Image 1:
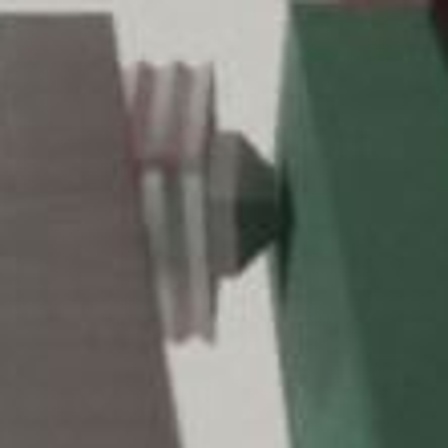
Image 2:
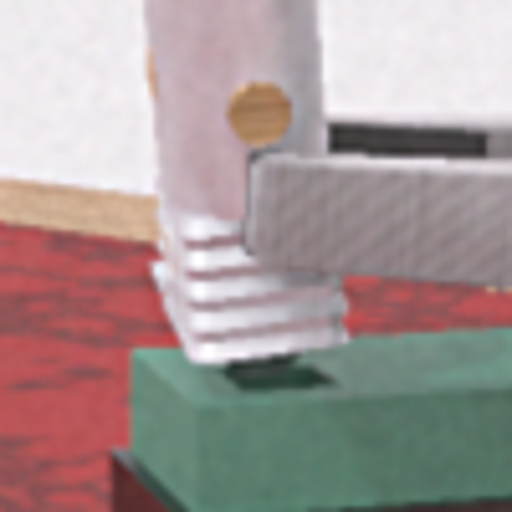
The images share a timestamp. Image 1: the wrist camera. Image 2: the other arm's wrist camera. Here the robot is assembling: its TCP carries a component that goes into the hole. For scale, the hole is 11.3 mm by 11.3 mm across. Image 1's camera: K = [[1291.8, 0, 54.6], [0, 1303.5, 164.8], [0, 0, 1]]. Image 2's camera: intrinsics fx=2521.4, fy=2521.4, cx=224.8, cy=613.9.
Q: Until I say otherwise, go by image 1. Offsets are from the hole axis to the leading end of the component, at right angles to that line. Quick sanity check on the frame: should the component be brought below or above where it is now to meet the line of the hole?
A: Below
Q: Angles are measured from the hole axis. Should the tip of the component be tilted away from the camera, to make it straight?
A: Yes
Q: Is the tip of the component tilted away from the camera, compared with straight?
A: No
